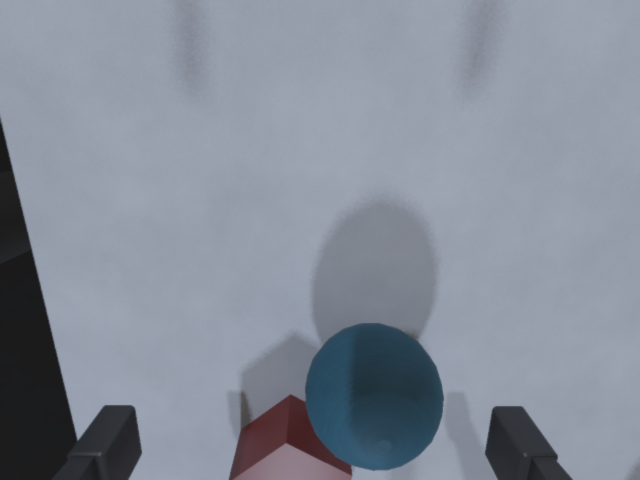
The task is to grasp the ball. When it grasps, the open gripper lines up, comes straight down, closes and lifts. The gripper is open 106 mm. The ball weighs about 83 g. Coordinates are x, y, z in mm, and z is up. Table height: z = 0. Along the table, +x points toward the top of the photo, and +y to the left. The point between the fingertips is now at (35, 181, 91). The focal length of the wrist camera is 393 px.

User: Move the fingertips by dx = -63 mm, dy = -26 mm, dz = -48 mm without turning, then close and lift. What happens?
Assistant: It slips out as the fingers close.

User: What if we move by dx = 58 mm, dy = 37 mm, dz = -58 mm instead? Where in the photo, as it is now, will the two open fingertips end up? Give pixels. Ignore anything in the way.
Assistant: (90, 203) and (355, 205)

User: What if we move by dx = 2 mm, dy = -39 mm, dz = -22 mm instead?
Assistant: (276, 378) and (572, 379)

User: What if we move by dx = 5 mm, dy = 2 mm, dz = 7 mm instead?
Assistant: (120, 433) and (494, 434)

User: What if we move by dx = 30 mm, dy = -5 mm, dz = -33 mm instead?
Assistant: (180, 292) and (473, 294)

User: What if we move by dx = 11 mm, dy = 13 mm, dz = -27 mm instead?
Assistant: (130, 347) and (423, 349)

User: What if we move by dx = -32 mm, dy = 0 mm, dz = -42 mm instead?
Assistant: (192, 416) and (437, 416)

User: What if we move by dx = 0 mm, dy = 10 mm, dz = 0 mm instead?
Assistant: (107, 430) and (456, 430)

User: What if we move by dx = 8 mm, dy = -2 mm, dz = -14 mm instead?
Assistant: (161, 379) and (479, 380)
